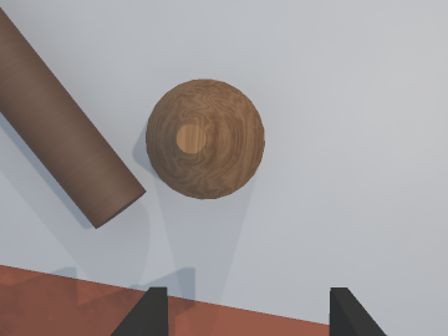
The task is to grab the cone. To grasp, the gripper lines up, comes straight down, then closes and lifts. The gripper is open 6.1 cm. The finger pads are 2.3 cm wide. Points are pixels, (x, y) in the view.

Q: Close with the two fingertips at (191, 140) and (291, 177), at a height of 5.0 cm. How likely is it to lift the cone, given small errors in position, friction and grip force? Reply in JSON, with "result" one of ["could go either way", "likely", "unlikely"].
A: {"result": "unlikely"}
